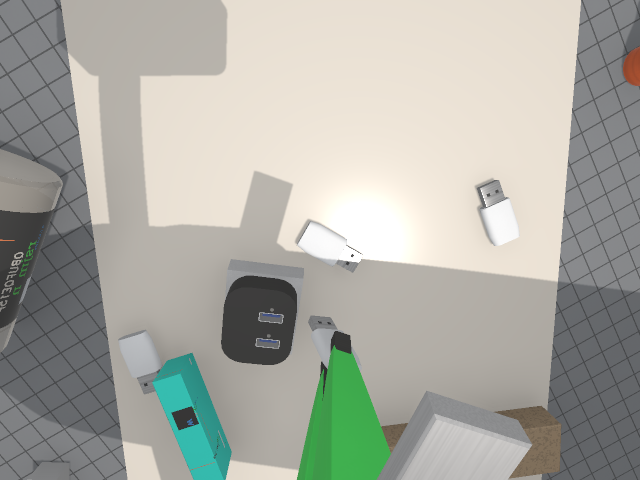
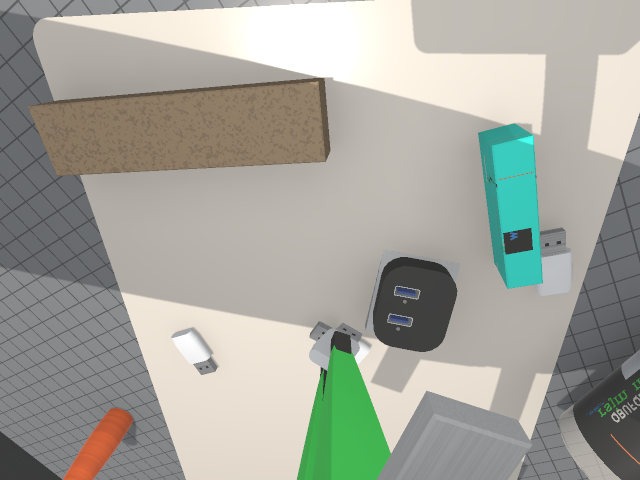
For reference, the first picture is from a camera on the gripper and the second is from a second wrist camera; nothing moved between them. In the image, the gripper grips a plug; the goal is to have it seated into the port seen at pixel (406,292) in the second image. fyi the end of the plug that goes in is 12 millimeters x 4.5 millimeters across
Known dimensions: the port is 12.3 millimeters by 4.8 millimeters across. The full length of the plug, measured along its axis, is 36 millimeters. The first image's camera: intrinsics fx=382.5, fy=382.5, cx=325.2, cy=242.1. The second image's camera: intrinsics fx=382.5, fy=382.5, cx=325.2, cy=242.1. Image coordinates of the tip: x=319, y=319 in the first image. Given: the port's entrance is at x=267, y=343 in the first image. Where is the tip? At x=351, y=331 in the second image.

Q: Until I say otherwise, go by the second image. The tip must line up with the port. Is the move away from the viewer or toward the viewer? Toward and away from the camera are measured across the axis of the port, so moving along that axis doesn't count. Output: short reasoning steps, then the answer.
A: The second image: tip at x=351, y=331, port at x=406, y=292
The first image: tip at x=319, y=319, port at x=267, y=343
Let g be the gap along the axis, d the offset away from the second image's camera, and s the offset to the right in the second image
s ≈ -30.4 mm
In the second image it looks 13.5 mm out along the axis: 0.43 g + 0.89 d + 0.16 s = 13.5
In the first image it looks -14.8 mm out along the axis: 0.59 g - 0.78 d + 0.23 s = -14.8
Solving: g = 8.6 mm, d = 16.5 mm
Final answer: toward
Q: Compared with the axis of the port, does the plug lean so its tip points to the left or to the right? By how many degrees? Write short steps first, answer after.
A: Tip at x=351, y=331
30 mm back along its center line: x=329, y=356
If it were straight, that would be at x=348, y=366
The difference has a component of 18.2 px to the left
At about 2.21 px/mm, that's 18.2 / 2.21 = 8.2 mm
Its rear end leans asin(8.2 / 30) = 16° that way, so its tip points to the right
Final answer: right, 16°
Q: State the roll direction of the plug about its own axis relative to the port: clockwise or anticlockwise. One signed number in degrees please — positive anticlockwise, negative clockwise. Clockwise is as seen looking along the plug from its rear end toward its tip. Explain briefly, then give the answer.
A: Across its tip, its midline runs from x=341, y=325 to x=361, y=337
Matched to the port, that would run from x=340, y=327 to x=361, y=335
So it's rolled about 11° clockwise
Final answer: -11
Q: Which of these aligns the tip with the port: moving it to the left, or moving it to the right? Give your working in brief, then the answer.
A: Tip at x=351, y=331, port at x=406, y=292
Gap along the axis ≈ 8.4 mm
Pushed straight in, it lands at x=351, y=323
Its miss has a component of 57.5 px to the left
Scale that way ≈ 1.89 px/mm
Offset = 57.5 / 1.89 = 30.4 mm
Final answer: right
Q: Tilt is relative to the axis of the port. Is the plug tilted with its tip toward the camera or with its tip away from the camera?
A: It's tilted 9° with its tip away from the camera.
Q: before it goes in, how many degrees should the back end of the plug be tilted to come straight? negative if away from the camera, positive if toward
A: -9°
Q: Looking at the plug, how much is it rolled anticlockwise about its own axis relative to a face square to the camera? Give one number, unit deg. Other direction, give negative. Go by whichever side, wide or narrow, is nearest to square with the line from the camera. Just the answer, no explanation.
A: 14
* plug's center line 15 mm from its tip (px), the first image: x=329, y=338
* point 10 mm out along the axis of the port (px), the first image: x=266, y=354
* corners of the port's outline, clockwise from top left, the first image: x=257, y=338, x=279, y=340, x=278, y=348, x=256, y=345
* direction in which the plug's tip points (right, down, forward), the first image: [-0.34, -0.44, 0.83]
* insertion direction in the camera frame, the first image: [-0.05, -0.36, 0.93]
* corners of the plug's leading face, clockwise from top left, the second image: x=342, y=322, x=362, y=333, x=359, y=340, x=339, y=329
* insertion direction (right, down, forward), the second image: [0.10, -0.30, 0.95]
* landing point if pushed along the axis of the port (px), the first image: x=318, y=311
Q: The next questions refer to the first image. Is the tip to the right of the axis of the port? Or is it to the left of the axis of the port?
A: right
